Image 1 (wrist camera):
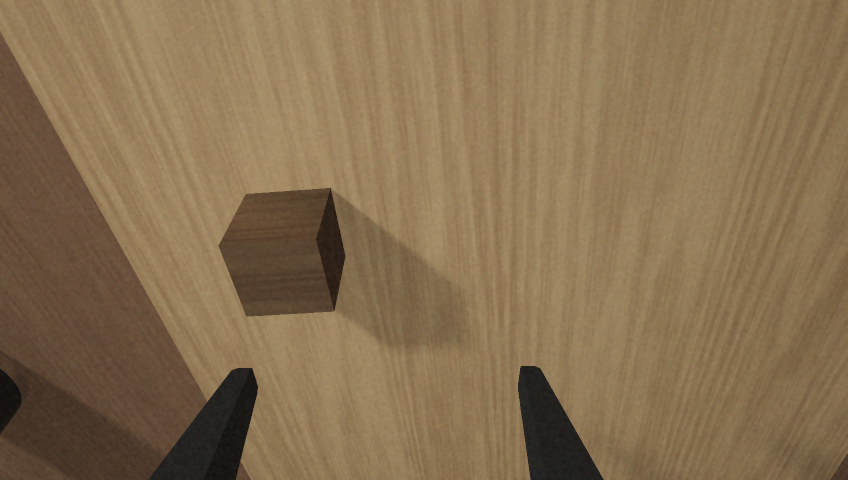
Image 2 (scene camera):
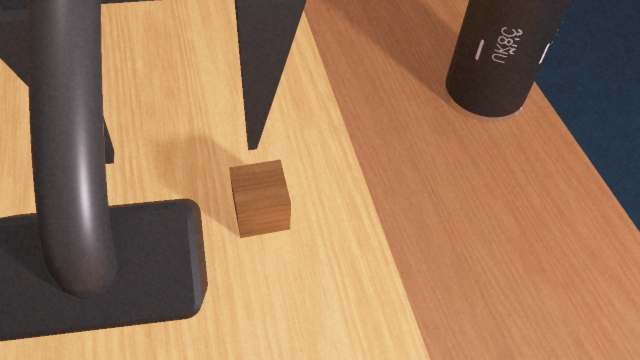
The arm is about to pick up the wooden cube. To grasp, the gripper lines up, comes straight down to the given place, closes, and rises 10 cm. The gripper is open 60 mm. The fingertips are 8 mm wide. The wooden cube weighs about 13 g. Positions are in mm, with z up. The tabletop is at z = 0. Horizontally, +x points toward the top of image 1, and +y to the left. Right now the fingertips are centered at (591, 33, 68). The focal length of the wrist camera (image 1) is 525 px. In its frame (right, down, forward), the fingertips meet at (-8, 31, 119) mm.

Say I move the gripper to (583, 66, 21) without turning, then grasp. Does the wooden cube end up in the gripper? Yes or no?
Yes

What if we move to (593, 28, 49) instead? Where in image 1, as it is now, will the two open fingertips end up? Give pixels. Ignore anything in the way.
(292, 313) and (528, 311)

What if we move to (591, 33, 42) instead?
(280, 298) and (505, 297)

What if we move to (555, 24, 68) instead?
(313, 463) and (537, 462)

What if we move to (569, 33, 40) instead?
(294, 347) and (497, 346)

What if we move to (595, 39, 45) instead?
(251, 294) and (483, 292)

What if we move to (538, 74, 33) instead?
(191, 395) and (366, 394)
